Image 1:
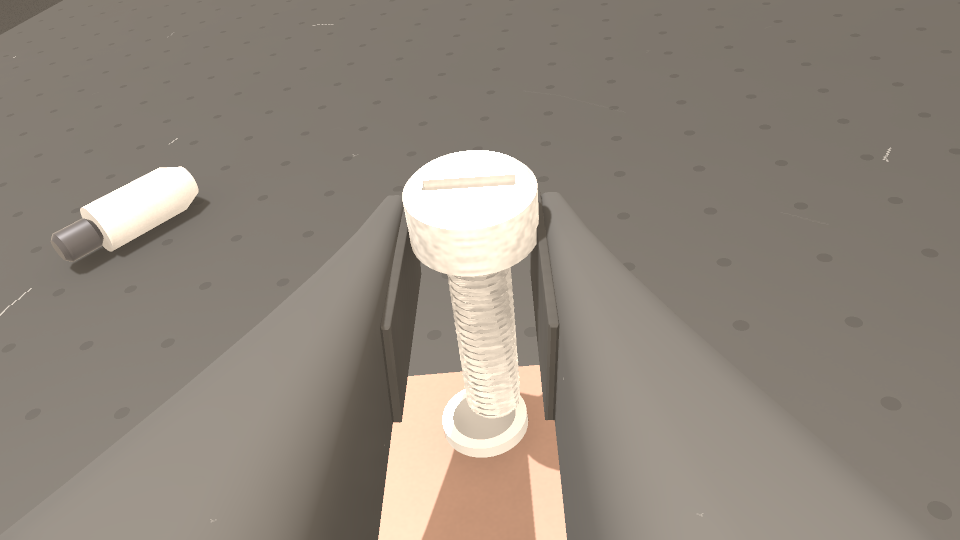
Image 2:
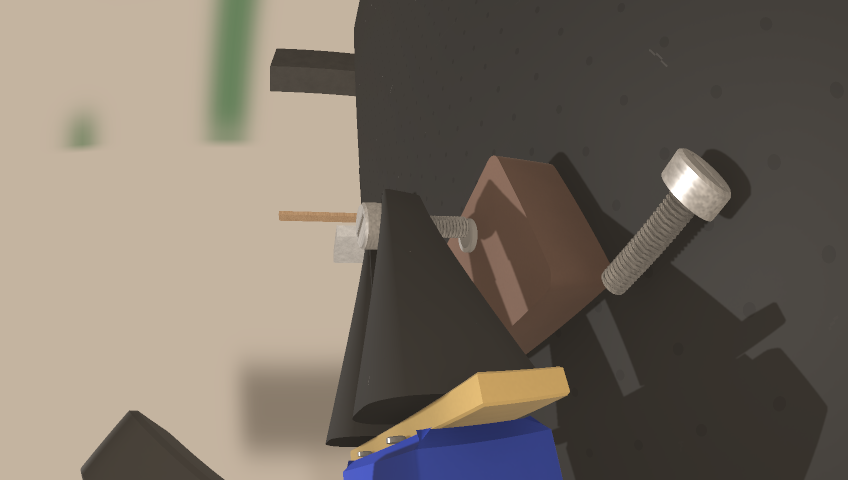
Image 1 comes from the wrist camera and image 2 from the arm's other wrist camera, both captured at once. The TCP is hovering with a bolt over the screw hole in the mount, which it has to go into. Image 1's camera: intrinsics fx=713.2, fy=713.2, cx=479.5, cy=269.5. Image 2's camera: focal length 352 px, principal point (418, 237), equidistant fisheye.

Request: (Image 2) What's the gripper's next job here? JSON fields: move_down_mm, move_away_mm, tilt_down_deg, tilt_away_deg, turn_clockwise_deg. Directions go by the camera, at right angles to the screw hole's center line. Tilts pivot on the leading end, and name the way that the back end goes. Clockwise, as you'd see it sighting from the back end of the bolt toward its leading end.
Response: {"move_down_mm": 3.6, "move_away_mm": -0.7, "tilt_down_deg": -1, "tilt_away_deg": 5, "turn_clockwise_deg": 0}
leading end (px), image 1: (493, 397)
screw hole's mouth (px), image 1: (484, 414)
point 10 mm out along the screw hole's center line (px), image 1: (476, 375)
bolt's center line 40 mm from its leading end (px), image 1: (473, 223)
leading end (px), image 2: (463, 227)
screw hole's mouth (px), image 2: (465, 235)
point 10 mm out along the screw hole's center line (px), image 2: (444, 234)
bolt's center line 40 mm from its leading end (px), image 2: (377, 226)
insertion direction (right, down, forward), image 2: [0.95, 0.02, 0.30]
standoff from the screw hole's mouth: 1 mm
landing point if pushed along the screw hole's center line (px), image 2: (464, 227)
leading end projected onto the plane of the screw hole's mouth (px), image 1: (494, 400)

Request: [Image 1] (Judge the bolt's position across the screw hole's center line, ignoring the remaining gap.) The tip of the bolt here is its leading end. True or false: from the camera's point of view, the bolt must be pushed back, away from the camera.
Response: False

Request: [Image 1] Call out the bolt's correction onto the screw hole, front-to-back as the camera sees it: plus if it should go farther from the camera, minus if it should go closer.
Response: -3 mm

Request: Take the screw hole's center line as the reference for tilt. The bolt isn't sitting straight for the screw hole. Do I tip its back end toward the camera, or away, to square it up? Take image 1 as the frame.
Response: Away

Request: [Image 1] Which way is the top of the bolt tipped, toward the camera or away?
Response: toward
